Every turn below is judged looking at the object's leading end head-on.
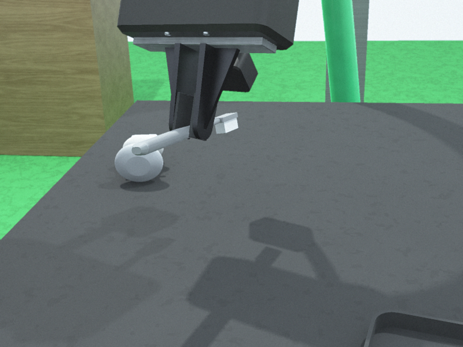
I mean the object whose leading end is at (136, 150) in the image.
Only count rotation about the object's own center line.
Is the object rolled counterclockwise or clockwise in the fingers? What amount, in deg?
Counterclockwise, 9 degrees
